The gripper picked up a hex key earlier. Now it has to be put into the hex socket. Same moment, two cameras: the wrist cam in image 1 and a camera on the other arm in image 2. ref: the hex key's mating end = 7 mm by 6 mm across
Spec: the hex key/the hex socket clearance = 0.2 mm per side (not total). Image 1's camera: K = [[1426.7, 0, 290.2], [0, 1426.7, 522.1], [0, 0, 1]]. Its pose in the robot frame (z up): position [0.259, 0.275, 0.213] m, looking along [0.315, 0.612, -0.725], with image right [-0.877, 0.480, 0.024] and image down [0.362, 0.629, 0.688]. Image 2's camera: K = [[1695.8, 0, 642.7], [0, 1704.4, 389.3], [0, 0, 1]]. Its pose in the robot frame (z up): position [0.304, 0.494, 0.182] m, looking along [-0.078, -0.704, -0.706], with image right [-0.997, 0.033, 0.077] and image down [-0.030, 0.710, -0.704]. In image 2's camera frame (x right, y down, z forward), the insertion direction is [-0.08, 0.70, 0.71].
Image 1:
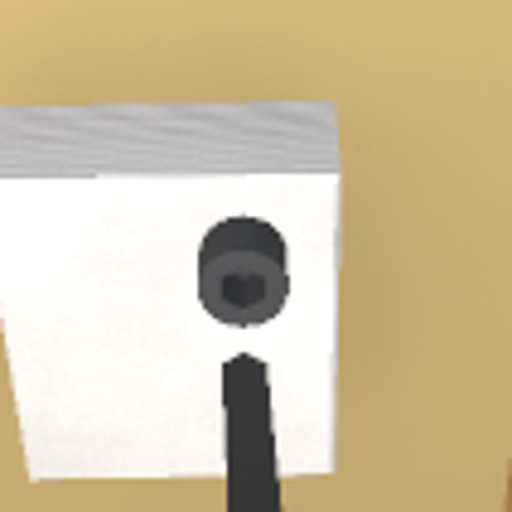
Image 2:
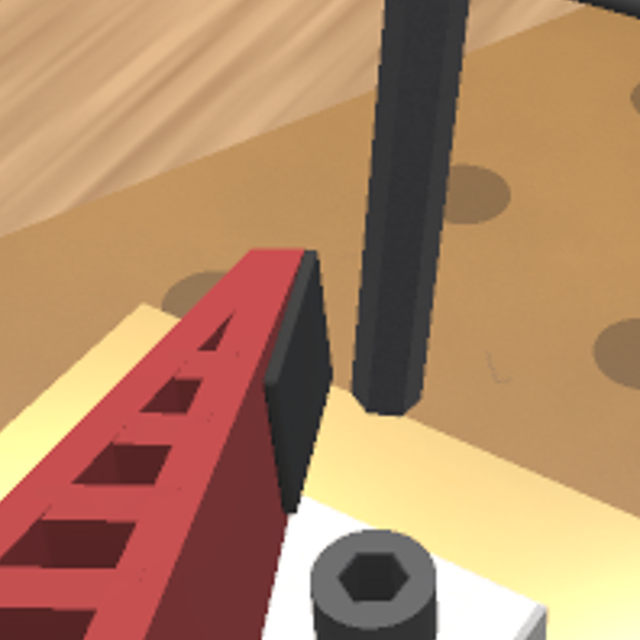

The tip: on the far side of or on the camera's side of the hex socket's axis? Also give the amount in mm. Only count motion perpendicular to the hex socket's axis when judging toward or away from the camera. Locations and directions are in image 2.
Far side, 3 mm

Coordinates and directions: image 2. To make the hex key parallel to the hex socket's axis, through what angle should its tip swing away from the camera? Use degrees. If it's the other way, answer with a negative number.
5

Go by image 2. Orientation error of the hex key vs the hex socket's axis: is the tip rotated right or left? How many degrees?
Left, 6°

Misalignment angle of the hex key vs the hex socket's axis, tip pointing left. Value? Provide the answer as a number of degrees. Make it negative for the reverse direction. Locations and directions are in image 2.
6
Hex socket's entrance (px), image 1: (243, 289)
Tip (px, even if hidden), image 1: (244, 373)
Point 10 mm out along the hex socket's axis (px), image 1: (243, 329)
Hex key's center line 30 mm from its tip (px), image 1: (253, 500)
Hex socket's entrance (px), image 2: (373, 577)
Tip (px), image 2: (385, 398)
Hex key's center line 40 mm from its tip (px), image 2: (424, 32)
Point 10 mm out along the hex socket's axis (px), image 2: (370, 516)
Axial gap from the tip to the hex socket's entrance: 25 mm
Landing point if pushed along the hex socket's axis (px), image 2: (392, 556)
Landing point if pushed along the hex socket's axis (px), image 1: (244, 270)

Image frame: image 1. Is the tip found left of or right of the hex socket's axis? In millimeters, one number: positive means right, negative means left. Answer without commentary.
0

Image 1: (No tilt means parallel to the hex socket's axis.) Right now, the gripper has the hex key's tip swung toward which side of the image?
Left

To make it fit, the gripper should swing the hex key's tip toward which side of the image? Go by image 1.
Right

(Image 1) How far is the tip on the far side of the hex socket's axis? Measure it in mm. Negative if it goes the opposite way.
-3

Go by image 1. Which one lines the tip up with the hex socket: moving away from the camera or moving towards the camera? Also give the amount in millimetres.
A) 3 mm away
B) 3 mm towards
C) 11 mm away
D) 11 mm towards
A
